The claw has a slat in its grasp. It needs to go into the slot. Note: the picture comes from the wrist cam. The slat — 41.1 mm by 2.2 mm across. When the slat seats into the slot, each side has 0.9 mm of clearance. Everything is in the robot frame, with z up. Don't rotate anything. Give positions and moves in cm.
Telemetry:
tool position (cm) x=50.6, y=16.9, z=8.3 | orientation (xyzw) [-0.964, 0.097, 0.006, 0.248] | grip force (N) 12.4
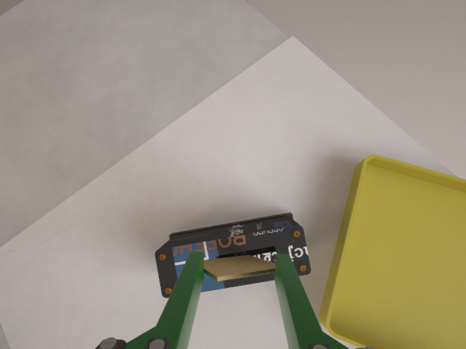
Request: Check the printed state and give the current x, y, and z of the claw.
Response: x=50.6, y=16.9, z=8.3

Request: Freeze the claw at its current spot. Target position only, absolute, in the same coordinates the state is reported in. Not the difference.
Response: x=50.6, y=16.9, z=8.3

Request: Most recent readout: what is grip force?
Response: 12.4 N
